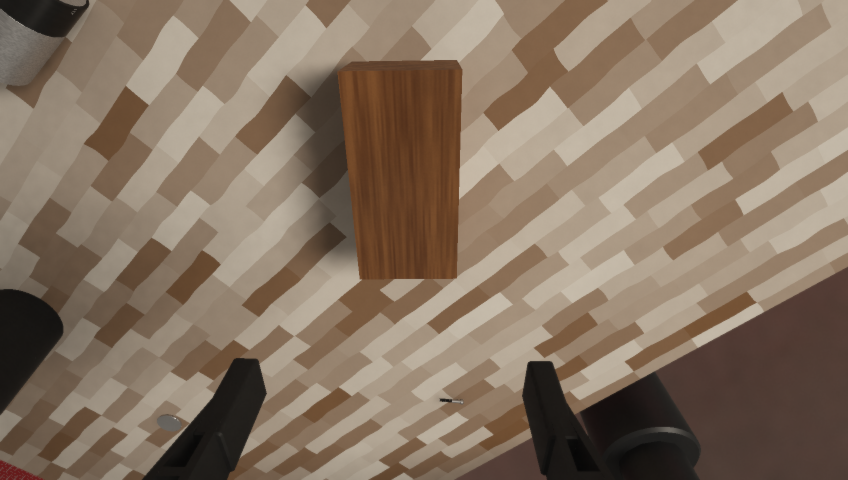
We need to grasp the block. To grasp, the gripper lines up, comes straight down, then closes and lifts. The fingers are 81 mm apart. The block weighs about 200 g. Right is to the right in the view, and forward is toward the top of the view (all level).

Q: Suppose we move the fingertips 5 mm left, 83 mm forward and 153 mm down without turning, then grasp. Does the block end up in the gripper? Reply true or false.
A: false
